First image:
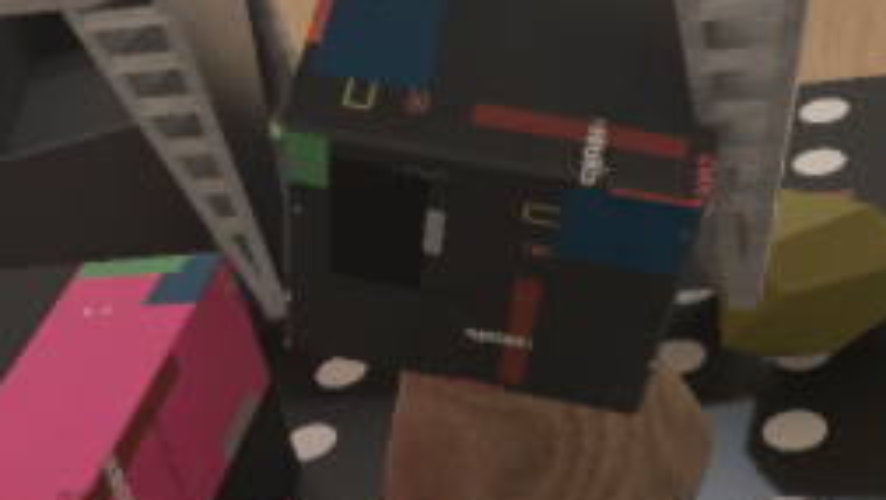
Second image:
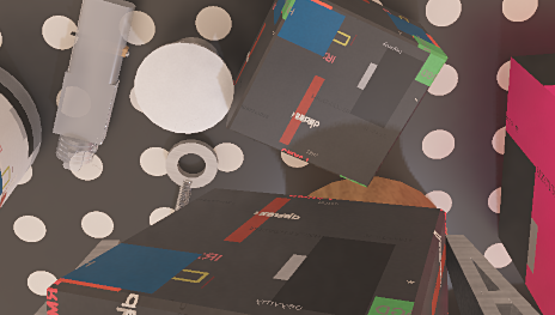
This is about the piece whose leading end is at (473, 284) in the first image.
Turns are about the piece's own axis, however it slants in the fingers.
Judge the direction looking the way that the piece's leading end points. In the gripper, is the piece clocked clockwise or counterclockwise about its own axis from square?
Counterclockwise

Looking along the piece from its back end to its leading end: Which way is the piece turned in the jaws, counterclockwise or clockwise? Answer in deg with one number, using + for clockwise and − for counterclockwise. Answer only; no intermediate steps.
-21

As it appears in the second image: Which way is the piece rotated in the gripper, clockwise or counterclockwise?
Clockwise

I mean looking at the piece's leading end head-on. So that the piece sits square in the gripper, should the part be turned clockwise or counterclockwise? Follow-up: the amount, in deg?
Counterclockwise, 21 deg
